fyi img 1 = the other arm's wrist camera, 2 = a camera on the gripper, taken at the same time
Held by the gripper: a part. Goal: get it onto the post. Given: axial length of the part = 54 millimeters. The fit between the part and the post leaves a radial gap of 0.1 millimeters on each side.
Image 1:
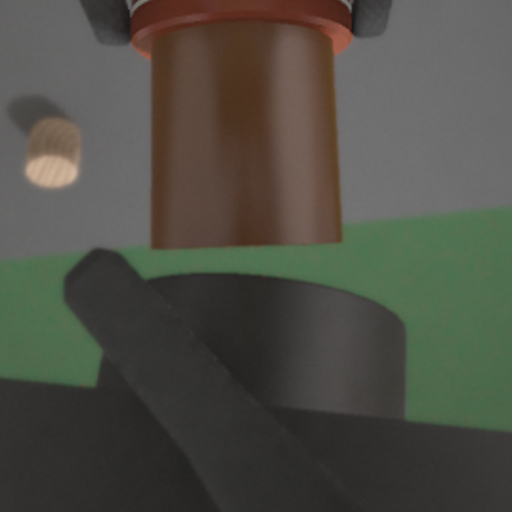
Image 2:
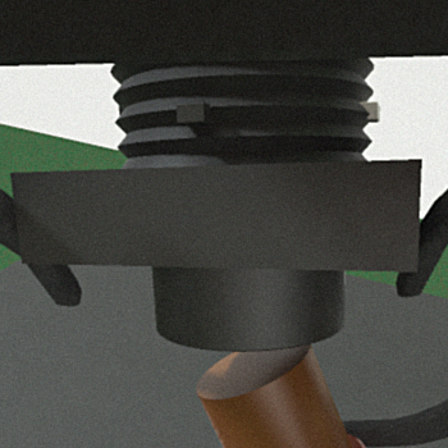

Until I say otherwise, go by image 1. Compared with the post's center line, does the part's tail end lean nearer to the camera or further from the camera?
nearer
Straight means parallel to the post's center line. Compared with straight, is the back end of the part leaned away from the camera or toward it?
Toward the camera
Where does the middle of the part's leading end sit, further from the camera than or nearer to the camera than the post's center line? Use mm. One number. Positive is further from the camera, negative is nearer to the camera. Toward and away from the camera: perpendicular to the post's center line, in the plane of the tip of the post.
-3.5
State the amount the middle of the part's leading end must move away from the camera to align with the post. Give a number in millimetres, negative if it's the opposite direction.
3.5
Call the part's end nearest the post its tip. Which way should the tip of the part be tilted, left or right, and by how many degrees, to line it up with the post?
Left, 8 degrees
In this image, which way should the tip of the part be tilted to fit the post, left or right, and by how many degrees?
Left, 8 degrees
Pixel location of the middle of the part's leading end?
(259, 319)
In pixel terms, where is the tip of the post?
(247, 246)
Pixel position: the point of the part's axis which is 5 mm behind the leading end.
(254, 364)
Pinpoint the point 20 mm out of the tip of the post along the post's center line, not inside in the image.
(252, 422)
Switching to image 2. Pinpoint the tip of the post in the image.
(252, 364)
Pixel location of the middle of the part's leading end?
(250, 323)
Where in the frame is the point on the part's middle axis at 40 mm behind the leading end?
(243, 85)
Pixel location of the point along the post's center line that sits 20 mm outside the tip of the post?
(210, 268)
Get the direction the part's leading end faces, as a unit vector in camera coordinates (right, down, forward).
[0.02, 0.97, 0.24]
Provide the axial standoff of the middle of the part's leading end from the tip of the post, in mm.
8.3 mm
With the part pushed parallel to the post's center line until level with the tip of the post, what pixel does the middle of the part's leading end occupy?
(268, 362)
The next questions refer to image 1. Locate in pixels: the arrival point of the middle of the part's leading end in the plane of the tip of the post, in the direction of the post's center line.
(257, 246)
